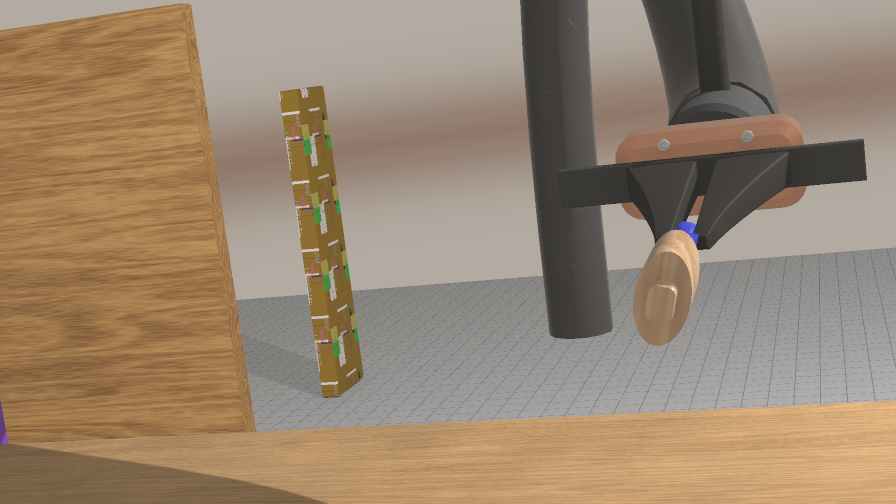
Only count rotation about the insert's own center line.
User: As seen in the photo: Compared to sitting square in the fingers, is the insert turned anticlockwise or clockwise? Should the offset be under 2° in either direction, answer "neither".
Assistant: clockwise
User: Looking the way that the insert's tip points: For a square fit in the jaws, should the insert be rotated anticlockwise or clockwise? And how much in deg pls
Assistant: 16° clockwise
